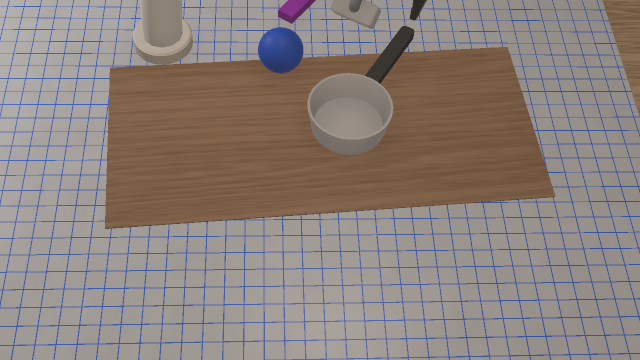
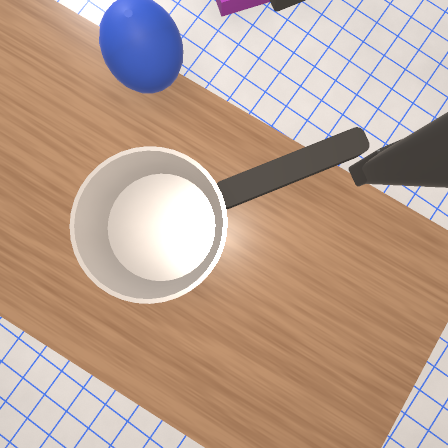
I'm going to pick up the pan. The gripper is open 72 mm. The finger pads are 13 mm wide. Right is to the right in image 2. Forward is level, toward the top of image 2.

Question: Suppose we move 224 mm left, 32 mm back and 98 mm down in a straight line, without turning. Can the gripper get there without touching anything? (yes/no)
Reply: yes
